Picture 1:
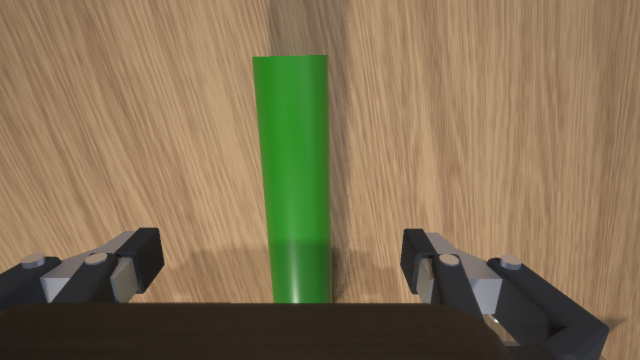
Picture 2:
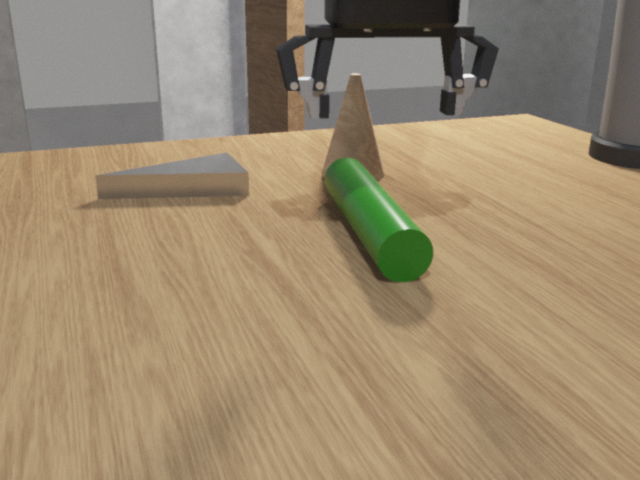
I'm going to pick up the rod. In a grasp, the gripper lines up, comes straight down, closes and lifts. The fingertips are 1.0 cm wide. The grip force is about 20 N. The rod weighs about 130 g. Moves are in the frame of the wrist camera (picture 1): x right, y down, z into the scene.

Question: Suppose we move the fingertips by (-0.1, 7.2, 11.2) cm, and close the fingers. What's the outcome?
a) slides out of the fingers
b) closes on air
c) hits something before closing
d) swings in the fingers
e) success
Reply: e

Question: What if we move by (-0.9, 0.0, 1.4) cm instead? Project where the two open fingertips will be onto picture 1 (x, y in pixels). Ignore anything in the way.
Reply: (153, 238) and (364, 239)

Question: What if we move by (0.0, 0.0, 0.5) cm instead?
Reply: (168, 243) and (396, 244)

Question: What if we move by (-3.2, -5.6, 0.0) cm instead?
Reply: (54, 60) and (294, 62)

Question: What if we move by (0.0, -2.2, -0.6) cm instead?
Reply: (152, 174) and (406, 175)
